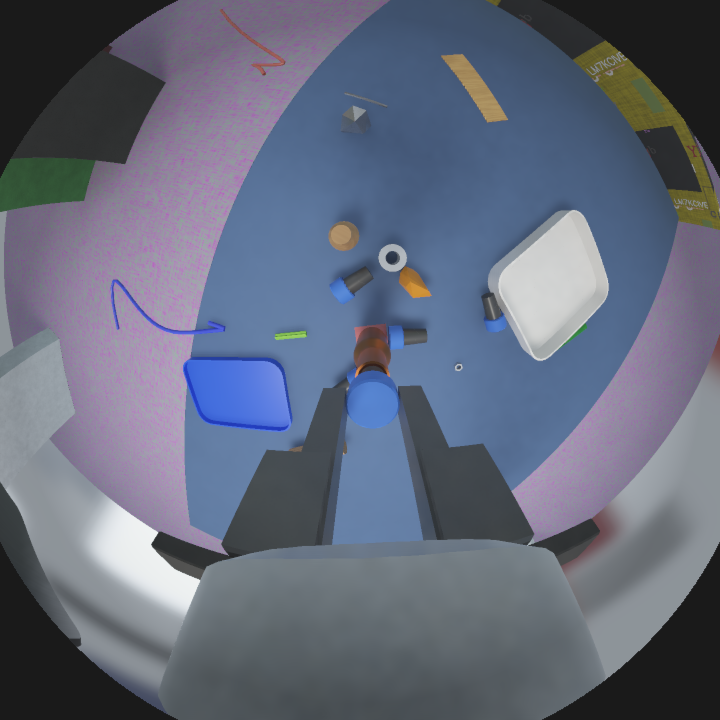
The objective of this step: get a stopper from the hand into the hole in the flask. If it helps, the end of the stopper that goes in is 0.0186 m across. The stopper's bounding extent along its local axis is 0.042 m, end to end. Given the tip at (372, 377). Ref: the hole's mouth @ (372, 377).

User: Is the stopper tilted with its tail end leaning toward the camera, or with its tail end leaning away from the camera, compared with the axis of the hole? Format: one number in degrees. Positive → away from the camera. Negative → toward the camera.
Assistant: 0.0

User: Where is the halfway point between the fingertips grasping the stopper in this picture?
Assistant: (372, 397)

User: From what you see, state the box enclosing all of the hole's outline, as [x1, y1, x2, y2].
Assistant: [357, 363, 387, 391]

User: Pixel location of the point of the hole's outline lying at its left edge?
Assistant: (357, 378)

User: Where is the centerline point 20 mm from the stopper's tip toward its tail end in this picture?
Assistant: (372, 389)

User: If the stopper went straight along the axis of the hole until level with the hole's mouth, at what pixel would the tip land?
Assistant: (372, 377)
